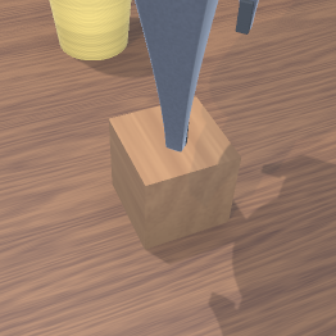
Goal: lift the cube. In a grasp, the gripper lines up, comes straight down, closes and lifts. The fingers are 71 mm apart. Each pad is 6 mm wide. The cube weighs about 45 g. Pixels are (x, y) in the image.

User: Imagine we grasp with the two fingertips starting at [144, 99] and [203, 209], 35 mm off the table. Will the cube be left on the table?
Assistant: No.
